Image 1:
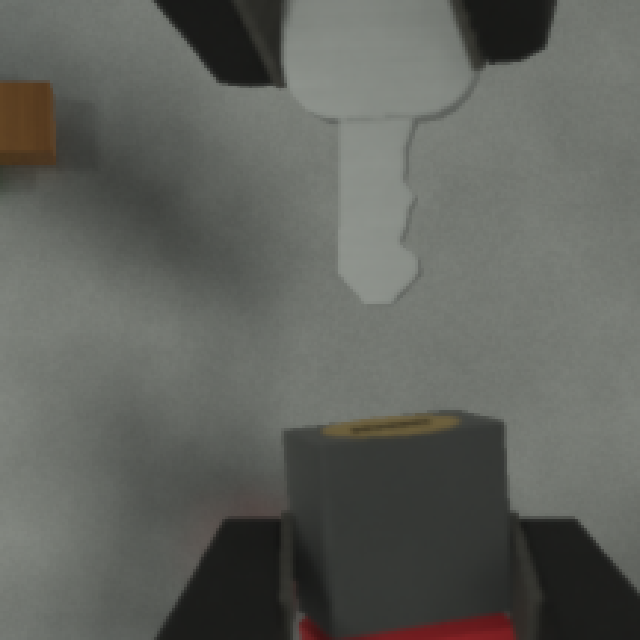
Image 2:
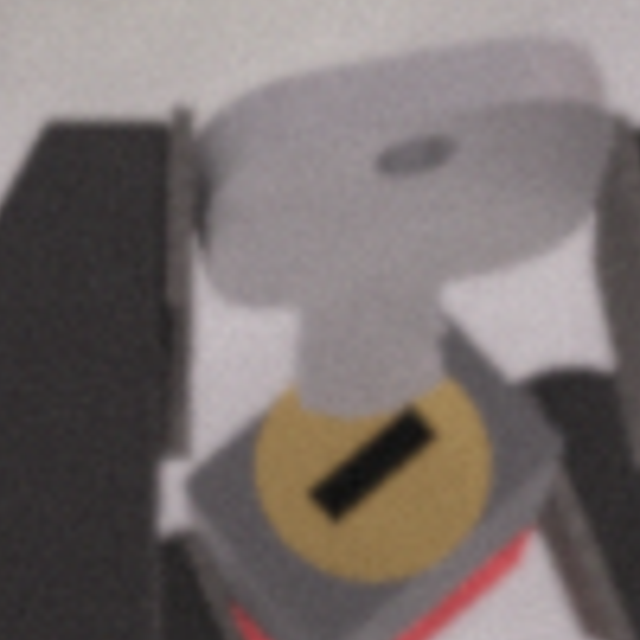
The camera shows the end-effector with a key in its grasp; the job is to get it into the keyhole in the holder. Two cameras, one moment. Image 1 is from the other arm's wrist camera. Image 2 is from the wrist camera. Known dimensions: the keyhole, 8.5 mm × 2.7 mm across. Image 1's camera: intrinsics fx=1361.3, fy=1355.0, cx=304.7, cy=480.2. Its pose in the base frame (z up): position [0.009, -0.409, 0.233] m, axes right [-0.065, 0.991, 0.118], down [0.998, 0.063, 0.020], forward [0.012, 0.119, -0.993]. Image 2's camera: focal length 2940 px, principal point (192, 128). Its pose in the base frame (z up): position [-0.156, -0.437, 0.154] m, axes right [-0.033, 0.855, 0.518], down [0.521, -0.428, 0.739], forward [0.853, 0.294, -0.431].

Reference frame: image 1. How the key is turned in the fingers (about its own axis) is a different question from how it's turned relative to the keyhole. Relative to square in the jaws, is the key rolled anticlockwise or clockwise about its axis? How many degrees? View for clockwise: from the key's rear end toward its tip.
anticlockwise, 12°
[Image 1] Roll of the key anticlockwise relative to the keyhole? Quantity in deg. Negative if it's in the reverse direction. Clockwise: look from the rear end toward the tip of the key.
-29
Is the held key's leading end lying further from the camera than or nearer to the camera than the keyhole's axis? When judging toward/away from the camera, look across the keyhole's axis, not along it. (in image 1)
further
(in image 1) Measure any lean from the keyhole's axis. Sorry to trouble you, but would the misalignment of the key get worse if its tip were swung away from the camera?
No
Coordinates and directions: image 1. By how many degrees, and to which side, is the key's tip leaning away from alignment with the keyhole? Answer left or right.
5 degrees, left
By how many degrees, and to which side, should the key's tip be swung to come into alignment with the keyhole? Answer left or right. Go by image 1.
5 degrees, right
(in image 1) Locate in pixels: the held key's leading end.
(379, 304)
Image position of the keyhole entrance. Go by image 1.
(390, 425)
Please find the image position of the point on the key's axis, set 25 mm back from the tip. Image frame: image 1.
(382, 51)
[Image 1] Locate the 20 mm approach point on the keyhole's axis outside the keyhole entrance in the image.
(375, 225)
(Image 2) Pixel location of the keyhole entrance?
(372, 464)
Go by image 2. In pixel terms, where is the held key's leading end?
(366, 396)
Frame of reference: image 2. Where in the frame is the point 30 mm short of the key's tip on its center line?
(402, 160)
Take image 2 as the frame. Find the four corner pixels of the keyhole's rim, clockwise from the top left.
(304, 492), (410, 402), (441, 436), (334, 527)
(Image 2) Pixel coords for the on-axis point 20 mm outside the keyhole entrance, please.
(381, 380)
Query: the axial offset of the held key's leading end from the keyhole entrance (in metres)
0.0122 m
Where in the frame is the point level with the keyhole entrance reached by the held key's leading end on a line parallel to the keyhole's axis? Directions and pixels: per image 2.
(362, 446)
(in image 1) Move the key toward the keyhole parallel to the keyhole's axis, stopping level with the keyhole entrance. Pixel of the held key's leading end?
(388, 424)
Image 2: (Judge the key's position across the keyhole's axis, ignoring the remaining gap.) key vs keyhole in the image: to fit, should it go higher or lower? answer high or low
low
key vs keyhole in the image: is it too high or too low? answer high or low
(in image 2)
high
